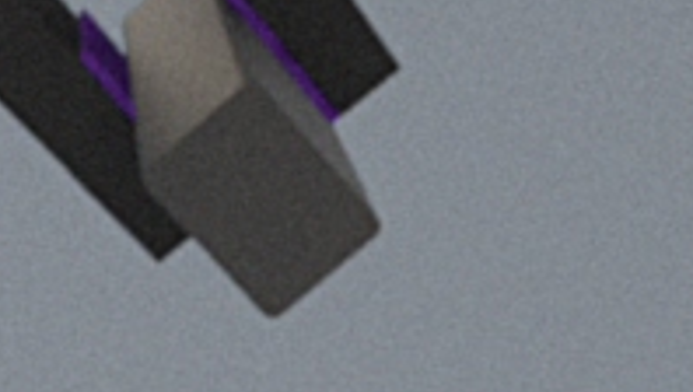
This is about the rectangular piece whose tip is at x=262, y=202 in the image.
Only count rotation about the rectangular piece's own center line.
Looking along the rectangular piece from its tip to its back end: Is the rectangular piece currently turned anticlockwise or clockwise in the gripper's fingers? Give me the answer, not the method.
anticlockwise
